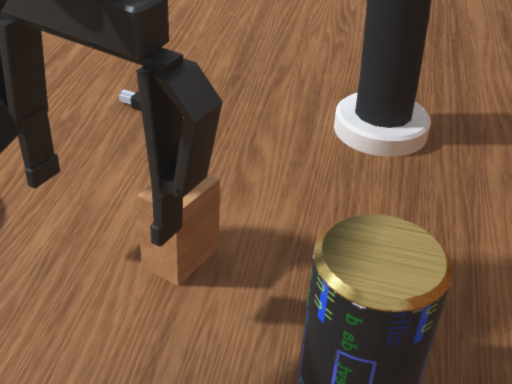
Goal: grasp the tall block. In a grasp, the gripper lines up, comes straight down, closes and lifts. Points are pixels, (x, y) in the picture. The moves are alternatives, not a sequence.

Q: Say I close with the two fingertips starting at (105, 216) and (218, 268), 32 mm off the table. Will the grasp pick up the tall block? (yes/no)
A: yes

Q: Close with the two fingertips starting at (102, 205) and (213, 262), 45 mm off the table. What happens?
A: It's held firmly, and lifts cleanly.

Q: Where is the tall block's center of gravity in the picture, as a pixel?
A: (180, 223)
